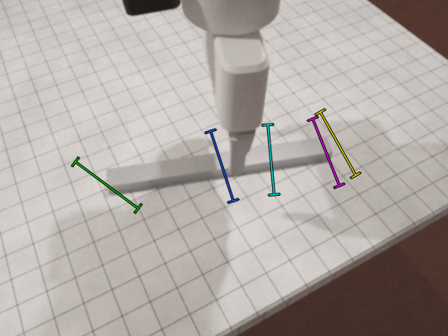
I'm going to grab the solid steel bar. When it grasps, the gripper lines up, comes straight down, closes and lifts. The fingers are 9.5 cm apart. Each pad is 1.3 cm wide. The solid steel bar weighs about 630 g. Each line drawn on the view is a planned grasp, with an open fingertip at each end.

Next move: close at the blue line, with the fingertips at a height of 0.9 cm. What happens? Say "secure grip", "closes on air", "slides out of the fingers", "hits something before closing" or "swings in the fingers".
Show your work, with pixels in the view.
Open fingertips: (210, 131) and (233, 200)
Way in: clear.
The fingers overlap it by 0.7 cm from their tips.
Width at the pads: 2.2 cm
Once gripped, the pads press on it head-on.
Weight: about 630 g
Center of mass: (221, 164), 0.0 cm horizontally from the middle of where it's gripped
The pads can hold that.
Answer: secure grip
